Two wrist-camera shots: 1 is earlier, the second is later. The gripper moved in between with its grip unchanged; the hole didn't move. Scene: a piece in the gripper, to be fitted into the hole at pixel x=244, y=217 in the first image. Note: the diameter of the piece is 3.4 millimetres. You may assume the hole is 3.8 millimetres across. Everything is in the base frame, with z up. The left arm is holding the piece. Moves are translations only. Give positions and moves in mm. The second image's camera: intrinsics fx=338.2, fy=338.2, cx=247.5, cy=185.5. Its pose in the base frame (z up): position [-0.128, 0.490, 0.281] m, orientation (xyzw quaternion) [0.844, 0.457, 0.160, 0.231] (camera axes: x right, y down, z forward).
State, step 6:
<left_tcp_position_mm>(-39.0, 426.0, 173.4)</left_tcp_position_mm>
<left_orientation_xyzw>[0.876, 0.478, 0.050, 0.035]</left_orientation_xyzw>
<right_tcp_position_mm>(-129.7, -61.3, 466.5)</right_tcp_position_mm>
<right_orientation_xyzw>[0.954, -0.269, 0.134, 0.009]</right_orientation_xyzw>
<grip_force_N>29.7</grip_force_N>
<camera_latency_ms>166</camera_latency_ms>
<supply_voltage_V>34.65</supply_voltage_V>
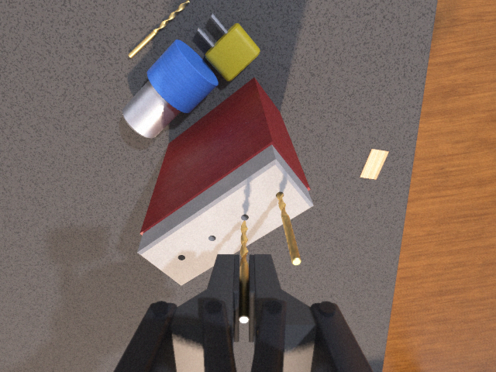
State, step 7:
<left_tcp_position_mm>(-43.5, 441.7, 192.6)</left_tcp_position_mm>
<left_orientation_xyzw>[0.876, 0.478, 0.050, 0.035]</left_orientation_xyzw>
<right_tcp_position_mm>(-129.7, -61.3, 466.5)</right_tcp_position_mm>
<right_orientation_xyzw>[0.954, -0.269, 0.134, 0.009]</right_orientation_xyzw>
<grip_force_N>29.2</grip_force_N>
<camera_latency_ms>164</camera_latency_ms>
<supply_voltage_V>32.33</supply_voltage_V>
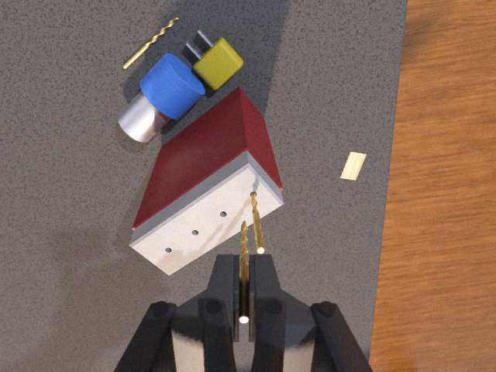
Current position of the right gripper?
(-129.7, -61.3, 466.5)
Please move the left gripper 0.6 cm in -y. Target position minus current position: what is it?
(0.0, -6.0, 0.0)
